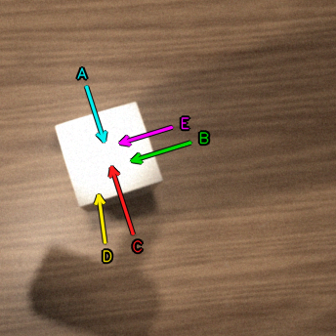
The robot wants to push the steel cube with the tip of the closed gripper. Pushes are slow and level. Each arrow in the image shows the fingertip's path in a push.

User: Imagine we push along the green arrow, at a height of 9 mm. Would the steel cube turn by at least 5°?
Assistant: No.
